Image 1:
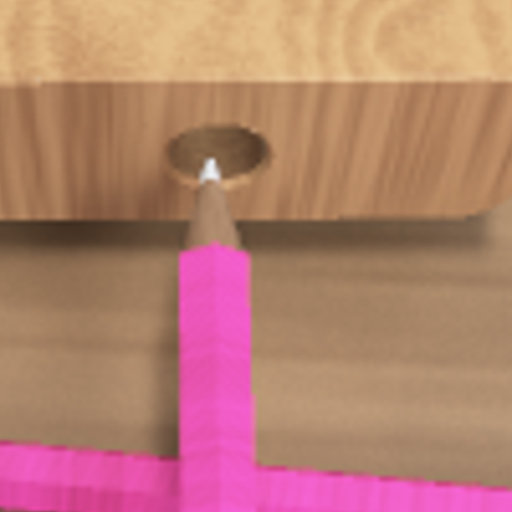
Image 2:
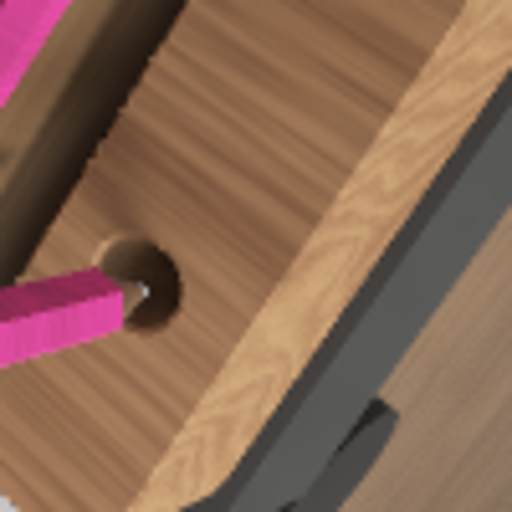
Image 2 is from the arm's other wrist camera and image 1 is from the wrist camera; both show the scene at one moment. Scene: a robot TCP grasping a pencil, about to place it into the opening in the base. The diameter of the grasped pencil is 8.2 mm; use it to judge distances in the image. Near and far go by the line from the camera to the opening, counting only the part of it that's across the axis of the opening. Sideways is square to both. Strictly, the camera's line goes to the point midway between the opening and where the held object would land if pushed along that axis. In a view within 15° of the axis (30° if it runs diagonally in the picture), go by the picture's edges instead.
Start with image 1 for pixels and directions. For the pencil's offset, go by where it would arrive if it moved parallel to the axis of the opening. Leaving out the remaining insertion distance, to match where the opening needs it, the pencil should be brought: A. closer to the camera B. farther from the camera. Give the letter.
B
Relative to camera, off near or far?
Near
